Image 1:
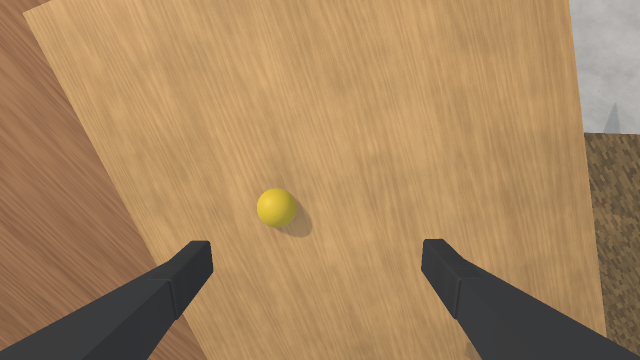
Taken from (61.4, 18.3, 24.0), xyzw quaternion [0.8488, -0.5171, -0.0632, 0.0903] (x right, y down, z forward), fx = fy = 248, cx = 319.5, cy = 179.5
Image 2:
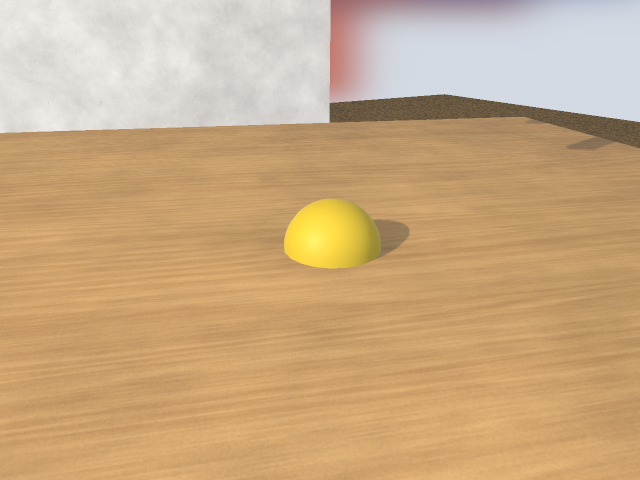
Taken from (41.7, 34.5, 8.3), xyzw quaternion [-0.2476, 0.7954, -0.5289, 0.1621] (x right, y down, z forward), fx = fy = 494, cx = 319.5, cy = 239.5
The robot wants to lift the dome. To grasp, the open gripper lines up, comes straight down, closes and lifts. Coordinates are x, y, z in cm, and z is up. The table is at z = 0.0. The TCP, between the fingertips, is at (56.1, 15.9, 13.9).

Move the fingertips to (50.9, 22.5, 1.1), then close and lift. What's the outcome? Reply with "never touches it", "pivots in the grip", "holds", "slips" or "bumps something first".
bumps something first

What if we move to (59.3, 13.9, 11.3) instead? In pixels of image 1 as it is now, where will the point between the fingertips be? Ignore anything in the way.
(378, 199)

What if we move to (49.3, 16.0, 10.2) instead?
(267, 310)

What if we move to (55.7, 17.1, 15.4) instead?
(281, 273)
